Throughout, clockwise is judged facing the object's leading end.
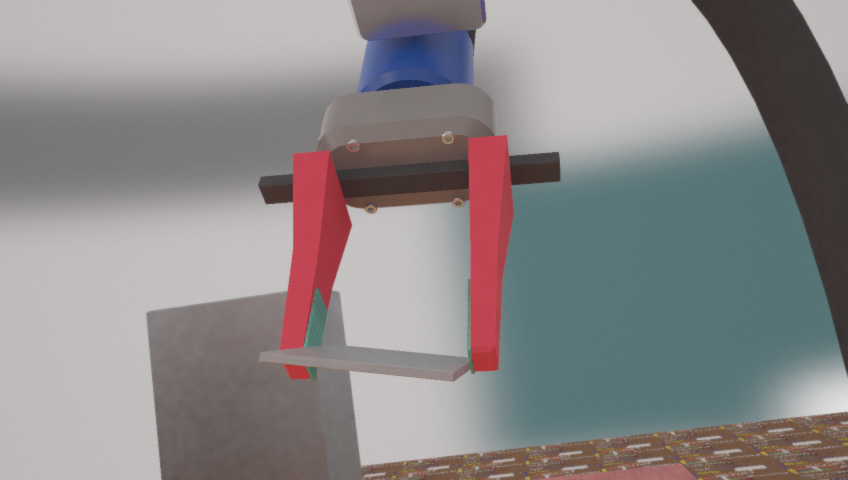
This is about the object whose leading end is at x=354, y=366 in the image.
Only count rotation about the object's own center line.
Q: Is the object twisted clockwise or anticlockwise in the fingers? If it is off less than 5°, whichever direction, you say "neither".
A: clockwise
